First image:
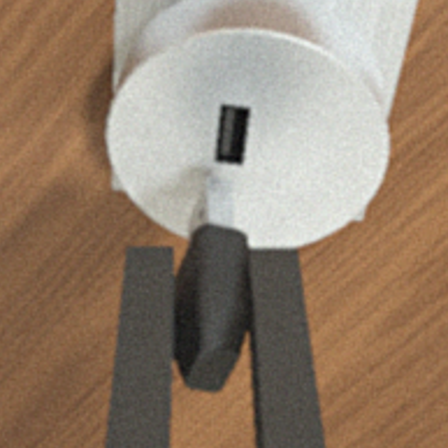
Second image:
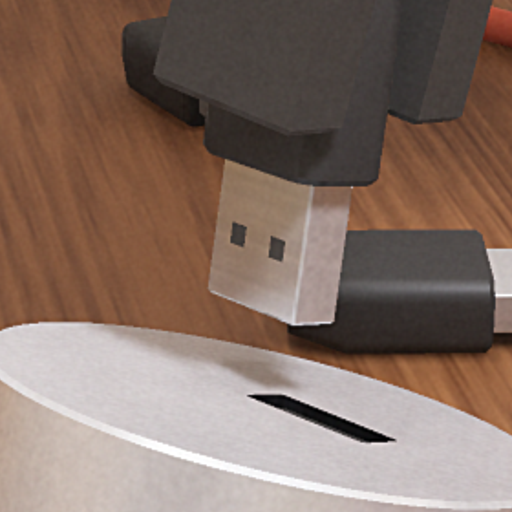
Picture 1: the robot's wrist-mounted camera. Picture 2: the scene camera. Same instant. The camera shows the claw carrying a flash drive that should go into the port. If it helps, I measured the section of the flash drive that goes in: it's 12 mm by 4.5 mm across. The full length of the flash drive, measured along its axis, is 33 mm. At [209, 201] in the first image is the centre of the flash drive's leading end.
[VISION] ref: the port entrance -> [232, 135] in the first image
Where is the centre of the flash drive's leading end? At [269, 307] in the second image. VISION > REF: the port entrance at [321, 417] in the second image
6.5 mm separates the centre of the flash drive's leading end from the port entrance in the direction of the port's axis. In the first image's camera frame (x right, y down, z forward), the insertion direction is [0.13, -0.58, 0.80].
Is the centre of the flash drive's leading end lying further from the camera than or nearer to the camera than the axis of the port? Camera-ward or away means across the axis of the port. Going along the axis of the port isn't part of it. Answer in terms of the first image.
further

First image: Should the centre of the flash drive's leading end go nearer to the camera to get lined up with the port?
yes

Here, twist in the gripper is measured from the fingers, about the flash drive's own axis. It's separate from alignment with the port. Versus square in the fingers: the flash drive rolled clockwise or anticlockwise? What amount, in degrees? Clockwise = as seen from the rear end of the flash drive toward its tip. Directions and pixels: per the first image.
clockwise, 17°

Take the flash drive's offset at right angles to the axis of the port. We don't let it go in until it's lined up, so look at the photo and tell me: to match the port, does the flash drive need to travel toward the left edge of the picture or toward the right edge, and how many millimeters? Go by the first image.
Toward the right edge, 2.3 mm

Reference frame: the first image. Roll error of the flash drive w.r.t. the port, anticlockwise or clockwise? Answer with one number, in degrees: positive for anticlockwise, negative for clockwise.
-13

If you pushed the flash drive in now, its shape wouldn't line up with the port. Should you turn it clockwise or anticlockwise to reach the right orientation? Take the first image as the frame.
Turn it anticlockwise.

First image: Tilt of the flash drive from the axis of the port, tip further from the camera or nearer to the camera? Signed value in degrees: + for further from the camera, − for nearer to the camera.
-3

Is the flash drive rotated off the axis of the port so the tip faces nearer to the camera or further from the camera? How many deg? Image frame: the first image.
nearer, 3°

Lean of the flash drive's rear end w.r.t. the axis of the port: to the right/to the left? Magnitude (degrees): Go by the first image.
right, 6°

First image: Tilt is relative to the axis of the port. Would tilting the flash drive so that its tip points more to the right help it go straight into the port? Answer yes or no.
yes
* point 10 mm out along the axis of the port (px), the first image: [227, 173]
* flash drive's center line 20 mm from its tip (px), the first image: [210, 296]
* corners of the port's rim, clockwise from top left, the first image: [220, 103], [251, 107], [243, 166], [213, 162]
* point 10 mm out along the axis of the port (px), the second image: [351, 300]
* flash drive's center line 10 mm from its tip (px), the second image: [285, 191]
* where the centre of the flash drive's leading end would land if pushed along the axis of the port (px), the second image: [250, 381]
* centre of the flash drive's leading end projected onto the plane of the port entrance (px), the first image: [213, 177]

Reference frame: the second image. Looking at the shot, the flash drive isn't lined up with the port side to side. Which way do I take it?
Right

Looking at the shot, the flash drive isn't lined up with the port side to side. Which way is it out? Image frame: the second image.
Left
